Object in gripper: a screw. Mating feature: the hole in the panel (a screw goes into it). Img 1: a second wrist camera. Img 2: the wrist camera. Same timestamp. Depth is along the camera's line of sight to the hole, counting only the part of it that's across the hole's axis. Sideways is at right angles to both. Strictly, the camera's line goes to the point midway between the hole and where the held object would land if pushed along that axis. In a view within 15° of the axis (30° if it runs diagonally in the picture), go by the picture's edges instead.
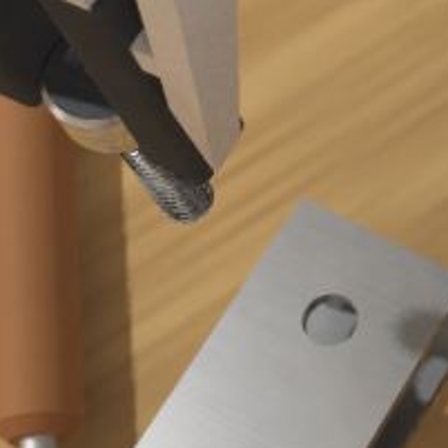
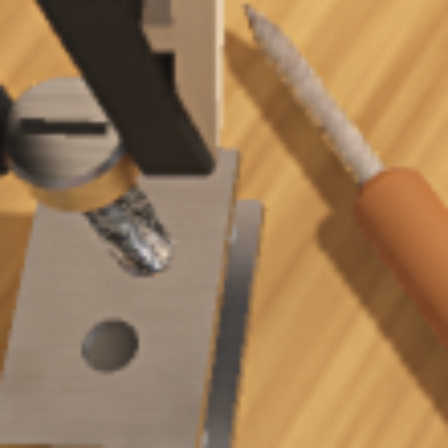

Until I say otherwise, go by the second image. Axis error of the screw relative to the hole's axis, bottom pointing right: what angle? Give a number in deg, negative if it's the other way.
-1

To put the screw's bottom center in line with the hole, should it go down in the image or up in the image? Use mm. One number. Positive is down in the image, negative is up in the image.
0.7

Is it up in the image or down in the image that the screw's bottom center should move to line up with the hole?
down
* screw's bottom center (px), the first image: (187, 200)
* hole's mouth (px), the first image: (330, 319)
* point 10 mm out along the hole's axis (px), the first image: (314, 291)
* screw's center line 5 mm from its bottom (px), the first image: (173, 179)
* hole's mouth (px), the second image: (110, 345)
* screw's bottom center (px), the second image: (146, 252)
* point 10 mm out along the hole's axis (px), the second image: (83, 315)
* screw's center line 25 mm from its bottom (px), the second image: (69, 136)
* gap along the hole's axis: 25.9 mm
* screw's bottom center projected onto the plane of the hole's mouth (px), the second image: (207, 340)
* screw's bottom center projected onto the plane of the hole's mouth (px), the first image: (245, 286)
